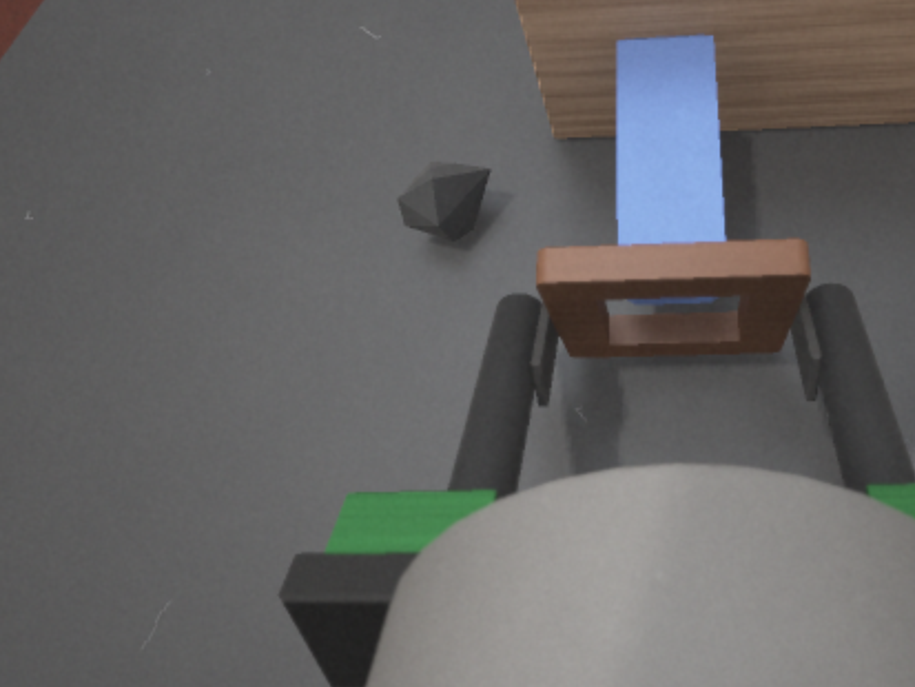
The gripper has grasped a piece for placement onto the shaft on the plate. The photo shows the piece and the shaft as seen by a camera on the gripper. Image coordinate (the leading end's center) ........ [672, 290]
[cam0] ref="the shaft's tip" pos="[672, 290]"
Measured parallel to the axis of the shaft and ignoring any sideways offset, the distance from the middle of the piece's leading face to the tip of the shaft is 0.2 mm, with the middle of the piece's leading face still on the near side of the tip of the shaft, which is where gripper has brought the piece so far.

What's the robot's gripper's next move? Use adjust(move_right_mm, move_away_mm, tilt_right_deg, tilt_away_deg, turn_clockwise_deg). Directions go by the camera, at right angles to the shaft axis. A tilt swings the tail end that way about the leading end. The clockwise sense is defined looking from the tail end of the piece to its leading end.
adjust(0.1, 0.3, 0, 0, 0)
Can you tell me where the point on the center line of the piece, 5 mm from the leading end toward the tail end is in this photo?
[673, 318]
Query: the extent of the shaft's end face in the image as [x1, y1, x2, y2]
[631, 274, 713, 305]
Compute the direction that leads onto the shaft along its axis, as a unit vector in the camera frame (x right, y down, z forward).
[-0.01, -0.94, 0.34]
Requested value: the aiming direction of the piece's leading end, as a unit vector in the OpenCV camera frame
[-0.01, -0.94, 0.34]
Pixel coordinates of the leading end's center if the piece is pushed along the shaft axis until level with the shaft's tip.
[672, 289]
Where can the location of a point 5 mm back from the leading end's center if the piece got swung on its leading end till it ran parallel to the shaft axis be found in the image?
[673, 318]
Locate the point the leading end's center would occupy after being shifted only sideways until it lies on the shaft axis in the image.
[672, 291]
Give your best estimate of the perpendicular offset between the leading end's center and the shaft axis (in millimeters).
0.3 mm
